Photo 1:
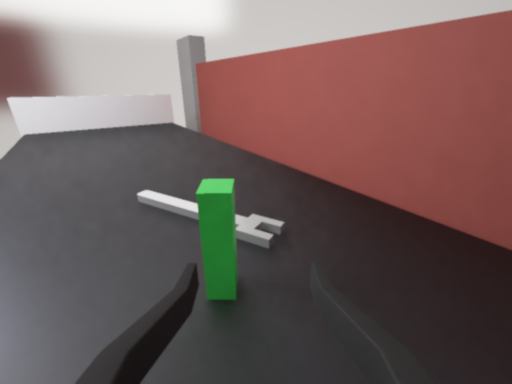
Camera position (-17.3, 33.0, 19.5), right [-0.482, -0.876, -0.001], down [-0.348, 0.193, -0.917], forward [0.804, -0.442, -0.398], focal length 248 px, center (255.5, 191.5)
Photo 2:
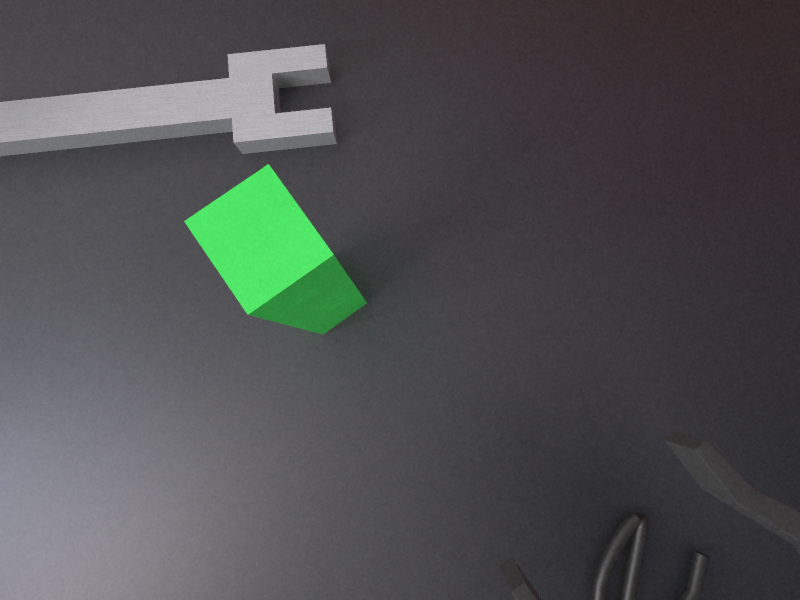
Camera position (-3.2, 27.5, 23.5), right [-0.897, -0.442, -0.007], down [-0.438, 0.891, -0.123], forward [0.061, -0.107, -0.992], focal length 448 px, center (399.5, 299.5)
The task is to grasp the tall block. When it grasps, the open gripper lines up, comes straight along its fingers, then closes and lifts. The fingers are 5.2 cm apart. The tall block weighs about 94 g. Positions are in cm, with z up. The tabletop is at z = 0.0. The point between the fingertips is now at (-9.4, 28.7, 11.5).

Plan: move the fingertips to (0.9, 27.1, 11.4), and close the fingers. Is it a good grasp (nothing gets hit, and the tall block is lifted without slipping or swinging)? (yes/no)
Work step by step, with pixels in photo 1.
Open fingertips: (180, 192) and (243, 191)
Their height above the table: 11.4 cm
Way in: clear.
The fingers overlap it by 0.5 cm from their tips.
Width at the pads: 2.8 cm
Once gripped, the pads press on it head-on.
Weight: about 94 g
Center of mass: (220, 241)
The pads can hold that.
Answer: yes

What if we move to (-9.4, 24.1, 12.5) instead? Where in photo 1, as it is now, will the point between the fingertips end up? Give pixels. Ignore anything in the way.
(331, 228)

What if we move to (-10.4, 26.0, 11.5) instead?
(314, 267)
